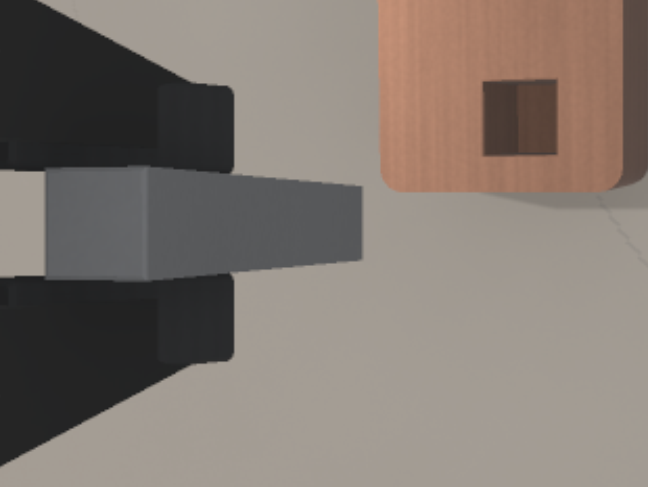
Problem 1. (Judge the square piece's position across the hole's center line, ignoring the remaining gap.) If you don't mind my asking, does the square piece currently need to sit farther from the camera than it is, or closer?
closer
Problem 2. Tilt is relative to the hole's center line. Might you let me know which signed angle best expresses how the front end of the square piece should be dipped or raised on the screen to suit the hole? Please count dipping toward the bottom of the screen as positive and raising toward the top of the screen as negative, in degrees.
-3.3°
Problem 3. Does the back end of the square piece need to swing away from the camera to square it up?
Yes
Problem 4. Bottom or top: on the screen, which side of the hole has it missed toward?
bottom
